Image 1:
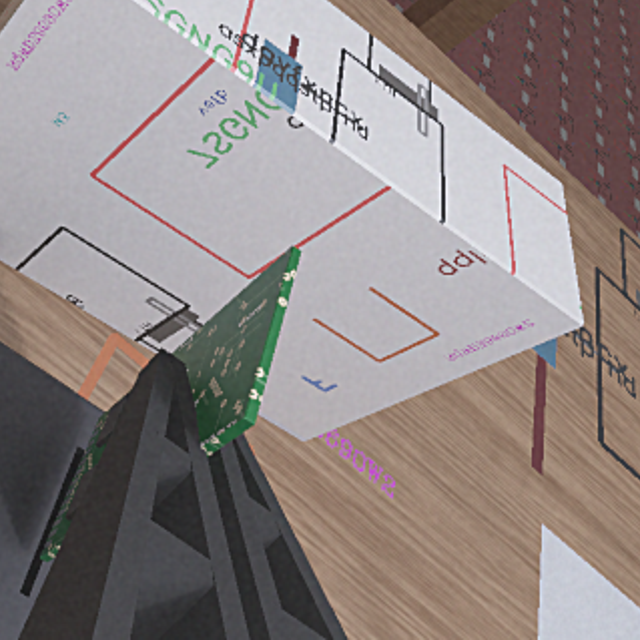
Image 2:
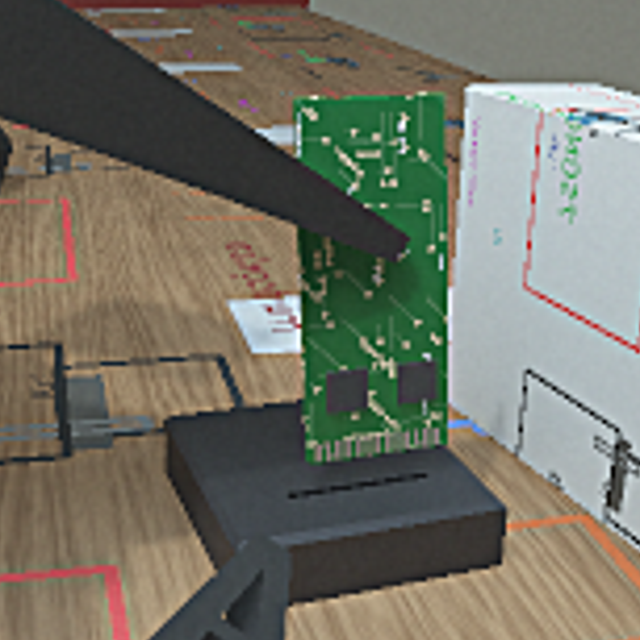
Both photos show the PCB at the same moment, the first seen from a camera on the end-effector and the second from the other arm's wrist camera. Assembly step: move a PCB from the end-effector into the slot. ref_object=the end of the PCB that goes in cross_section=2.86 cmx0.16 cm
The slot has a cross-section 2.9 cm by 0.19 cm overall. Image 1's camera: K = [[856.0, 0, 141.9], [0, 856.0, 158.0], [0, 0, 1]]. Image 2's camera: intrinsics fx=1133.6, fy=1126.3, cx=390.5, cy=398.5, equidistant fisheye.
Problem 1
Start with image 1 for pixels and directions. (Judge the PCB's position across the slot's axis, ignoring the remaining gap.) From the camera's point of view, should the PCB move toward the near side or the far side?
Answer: Toward the near side.

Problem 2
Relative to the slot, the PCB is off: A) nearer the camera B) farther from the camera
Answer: B

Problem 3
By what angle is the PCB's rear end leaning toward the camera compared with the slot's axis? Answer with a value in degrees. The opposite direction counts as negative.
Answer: 6

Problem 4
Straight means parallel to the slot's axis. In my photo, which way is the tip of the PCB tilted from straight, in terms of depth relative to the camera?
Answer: Away from the camera

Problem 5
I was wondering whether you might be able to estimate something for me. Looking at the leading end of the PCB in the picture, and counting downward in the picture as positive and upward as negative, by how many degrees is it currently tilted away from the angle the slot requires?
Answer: +5°

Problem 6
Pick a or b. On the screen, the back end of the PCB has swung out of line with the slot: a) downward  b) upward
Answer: b

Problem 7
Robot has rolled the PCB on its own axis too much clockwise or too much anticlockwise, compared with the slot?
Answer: clockwise
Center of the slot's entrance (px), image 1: (54, 517)
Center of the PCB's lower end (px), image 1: (74, 485)
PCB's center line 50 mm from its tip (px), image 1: (206, 381)
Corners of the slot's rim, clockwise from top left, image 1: (77, 445), (85, 450), (28, 597), (19, 592)
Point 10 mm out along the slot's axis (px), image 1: (81, 504)
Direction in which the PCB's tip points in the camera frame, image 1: [-0.43, 0.57, 0.70]
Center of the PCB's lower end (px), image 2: (378, 453)
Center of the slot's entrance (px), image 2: (358, 485)
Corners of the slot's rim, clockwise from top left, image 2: (285, 494), (424, 472), (428, 477), (288, 498)
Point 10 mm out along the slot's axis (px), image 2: (360, 439)
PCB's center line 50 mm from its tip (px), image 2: (372, 195)
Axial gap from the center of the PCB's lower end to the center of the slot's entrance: 5.9 mm
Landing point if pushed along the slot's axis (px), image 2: (376, 480)
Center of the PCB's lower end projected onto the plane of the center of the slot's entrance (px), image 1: (59, 493)

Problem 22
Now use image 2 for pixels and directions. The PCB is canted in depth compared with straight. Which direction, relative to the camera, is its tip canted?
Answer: Toward the camera

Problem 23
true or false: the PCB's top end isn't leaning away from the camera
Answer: false
